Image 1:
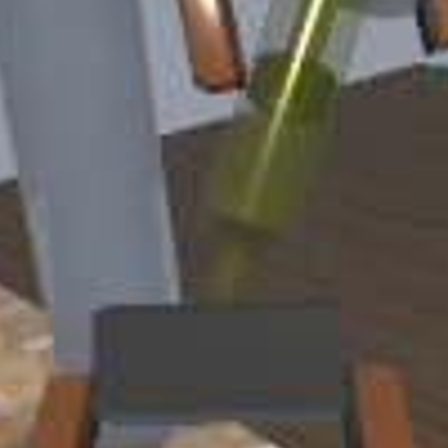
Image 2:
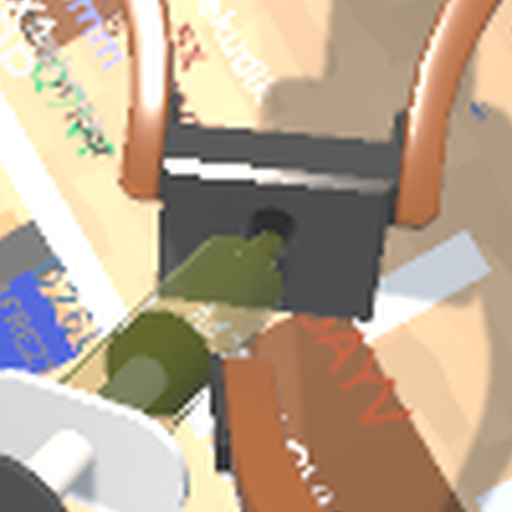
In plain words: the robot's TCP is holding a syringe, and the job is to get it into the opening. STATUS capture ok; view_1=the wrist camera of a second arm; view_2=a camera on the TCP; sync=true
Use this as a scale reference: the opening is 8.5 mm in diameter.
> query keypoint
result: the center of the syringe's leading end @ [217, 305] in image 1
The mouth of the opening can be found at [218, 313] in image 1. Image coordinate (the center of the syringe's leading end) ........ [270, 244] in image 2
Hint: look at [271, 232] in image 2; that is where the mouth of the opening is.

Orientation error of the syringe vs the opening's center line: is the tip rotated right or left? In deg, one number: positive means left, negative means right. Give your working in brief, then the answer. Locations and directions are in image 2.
Tip at [270, 244]
50 mm back along its center line: [110, 412]
If it were straight, that would be at [238, 441]
The difference has a component of 131.8 px left
At about 7.97 px/mm, that's 131.8 / 7.97 = 16.5 mm
Its rear end leans asin(16.5 / 50) = 19° that way, so its tip points right
Final answer: -19
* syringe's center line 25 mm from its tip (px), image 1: [267, 158]
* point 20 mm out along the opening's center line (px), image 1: [216, 187]
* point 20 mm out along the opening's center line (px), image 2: [260, 297]
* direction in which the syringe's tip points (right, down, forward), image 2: [0.51, -0.46, 0.73]
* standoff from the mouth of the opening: 1.4 mm
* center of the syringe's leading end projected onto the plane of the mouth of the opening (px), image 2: [271, 240]
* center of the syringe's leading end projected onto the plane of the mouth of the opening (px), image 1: [217, 314]
